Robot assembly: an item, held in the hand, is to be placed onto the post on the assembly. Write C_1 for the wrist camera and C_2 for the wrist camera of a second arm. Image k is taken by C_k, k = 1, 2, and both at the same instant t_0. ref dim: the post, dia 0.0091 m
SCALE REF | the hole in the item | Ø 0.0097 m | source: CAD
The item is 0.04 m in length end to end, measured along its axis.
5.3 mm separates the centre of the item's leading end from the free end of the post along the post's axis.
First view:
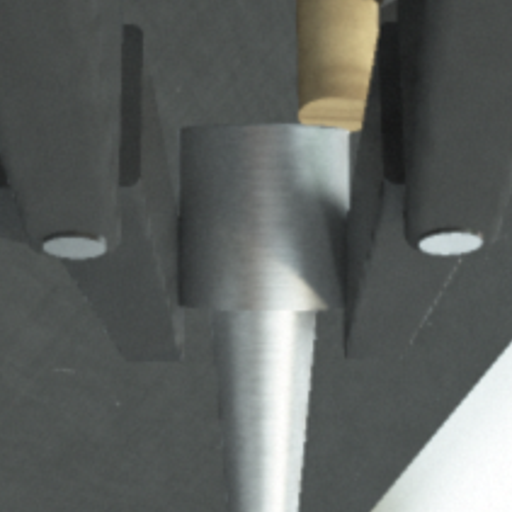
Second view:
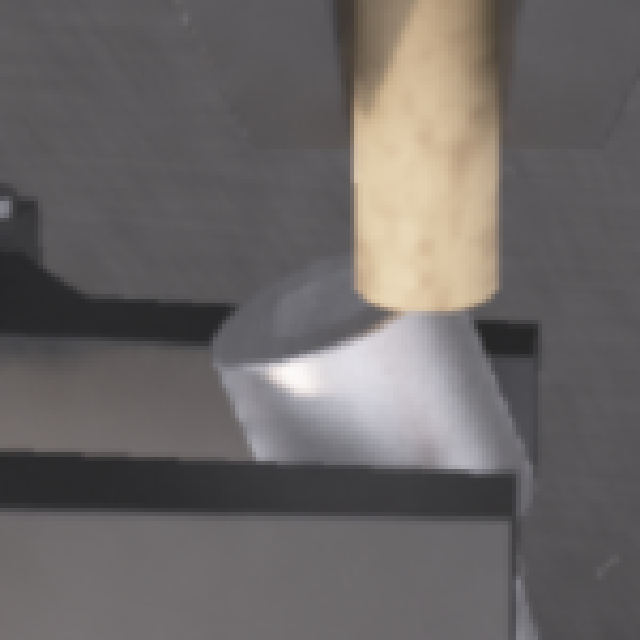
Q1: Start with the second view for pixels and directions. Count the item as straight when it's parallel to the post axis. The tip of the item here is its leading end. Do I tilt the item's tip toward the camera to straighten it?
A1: Yes.
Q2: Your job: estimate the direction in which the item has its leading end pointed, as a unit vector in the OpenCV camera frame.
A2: [-0.36, -0.90, -0.26]
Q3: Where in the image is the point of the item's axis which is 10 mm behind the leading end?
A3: (379, 425)
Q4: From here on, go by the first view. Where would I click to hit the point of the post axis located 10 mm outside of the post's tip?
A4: (342, 200)
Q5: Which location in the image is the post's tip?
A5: (339, 115)
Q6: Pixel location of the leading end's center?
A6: (263, 129)
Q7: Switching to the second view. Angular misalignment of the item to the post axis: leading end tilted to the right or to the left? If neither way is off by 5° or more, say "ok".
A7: left
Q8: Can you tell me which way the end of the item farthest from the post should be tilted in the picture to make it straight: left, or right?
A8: Left
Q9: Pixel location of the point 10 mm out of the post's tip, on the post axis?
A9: (426, 423)
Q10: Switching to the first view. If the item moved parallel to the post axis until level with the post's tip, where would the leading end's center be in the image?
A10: (262, 82)
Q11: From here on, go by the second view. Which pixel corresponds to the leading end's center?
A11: (326, 301)
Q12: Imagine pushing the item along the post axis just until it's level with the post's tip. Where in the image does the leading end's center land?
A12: (325, 229)
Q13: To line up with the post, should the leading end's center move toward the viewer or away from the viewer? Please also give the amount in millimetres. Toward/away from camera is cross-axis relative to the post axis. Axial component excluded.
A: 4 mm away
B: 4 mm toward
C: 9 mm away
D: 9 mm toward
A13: D
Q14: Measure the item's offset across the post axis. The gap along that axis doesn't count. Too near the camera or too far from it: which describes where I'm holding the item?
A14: Too far from it.
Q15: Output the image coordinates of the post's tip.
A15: (426, 283)
